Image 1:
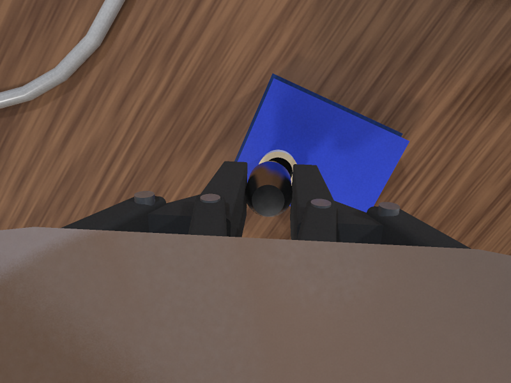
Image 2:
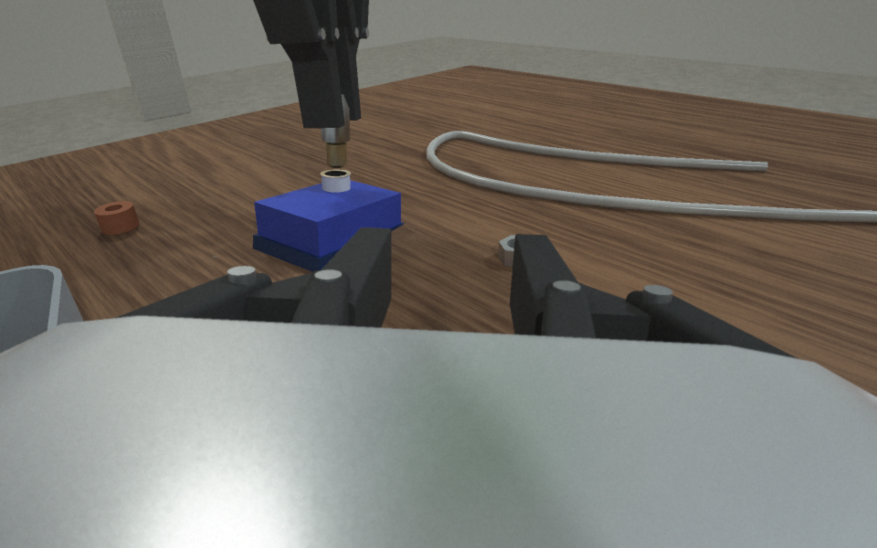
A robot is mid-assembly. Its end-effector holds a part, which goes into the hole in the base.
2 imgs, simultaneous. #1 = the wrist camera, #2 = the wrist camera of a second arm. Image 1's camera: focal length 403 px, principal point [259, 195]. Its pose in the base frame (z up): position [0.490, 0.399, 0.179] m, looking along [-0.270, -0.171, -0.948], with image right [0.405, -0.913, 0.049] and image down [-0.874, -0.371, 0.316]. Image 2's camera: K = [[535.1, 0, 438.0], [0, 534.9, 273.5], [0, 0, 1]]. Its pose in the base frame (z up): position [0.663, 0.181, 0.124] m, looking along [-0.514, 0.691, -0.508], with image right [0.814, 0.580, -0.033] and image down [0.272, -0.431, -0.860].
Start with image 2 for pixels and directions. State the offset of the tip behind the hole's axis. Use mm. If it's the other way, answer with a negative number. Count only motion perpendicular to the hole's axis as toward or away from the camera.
3
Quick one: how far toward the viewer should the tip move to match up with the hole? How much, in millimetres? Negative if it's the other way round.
3
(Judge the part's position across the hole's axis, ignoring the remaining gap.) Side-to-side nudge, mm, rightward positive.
-1 mm
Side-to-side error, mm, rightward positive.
1 mm
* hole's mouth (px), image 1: [277, 172]
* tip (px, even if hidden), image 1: [270, 173]
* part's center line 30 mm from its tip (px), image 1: [268, 194]
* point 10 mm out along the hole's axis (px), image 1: [277, 177]
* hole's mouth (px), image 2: [335, 173]
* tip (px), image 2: [337, 166]
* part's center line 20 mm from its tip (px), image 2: [335, 128]
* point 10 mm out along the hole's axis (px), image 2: [334, 154]
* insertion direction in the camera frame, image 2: [-0.03, 0.90, 0.43]
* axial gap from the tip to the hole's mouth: 3 mm
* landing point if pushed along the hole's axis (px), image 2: [337, 172]
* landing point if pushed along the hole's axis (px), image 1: [270, 172]
